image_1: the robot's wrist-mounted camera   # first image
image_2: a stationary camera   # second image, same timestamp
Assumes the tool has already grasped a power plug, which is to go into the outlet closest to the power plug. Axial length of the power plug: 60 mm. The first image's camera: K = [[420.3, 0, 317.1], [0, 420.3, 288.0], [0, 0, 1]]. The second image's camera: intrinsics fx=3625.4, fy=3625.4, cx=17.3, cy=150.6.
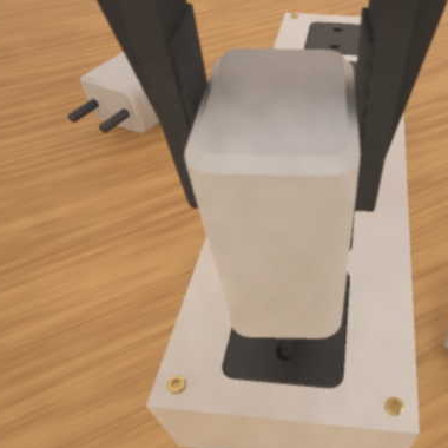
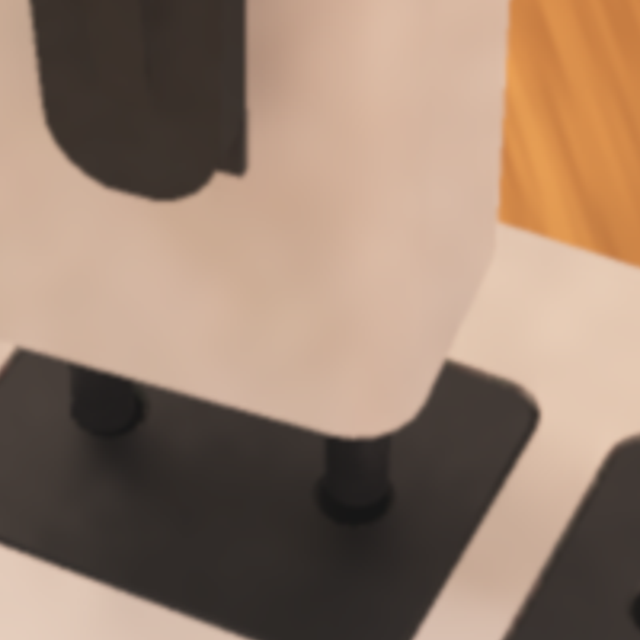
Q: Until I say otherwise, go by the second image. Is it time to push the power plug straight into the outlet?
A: Not yet. Twist the power plug 5° clockwise, as seen from its top. Then guide it straight in.
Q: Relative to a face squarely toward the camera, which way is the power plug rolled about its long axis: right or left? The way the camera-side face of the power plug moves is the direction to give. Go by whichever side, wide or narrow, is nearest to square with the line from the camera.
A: Left
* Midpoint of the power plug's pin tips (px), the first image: (291, 318)
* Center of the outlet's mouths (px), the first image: (290, 318)
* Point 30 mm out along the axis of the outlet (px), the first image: (285, 238)
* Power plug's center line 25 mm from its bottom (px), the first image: (287, 254)
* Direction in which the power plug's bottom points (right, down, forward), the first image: [-0.02, 0.60, 0.80]
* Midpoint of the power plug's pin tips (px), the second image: (228, 450)
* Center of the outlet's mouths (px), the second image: (230, 450)
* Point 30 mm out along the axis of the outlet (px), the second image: (225, 135)
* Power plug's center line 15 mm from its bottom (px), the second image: (225, 299)
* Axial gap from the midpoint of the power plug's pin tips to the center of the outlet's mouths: 0.2 mm
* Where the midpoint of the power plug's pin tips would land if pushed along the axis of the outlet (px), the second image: (228, 452)
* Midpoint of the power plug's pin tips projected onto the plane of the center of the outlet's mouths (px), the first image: (291, 318)
